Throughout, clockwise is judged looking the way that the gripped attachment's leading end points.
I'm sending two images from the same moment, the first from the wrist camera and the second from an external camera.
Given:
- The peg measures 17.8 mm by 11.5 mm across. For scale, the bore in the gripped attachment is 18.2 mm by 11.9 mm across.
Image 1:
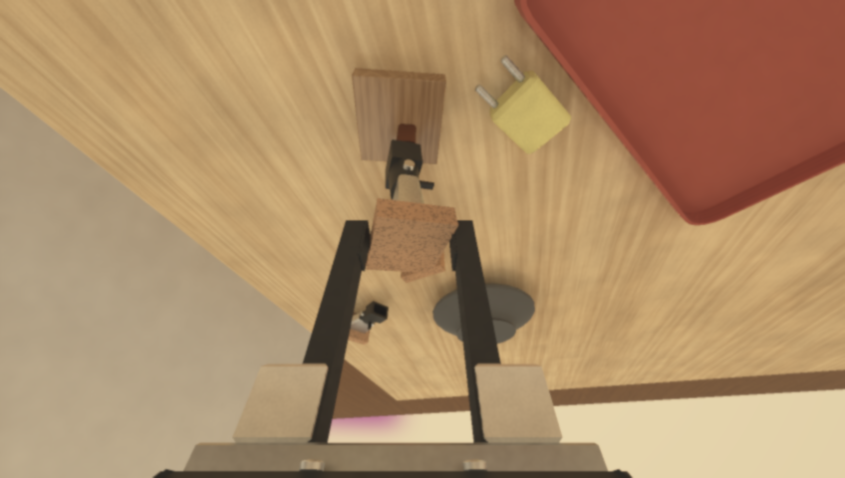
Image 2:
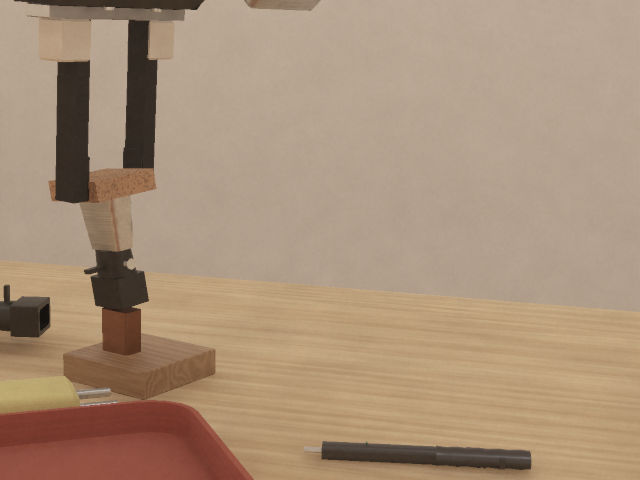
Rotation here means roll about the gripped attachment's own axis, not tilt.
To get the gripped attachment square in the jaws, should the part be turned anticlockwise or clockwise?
Anticlockwise
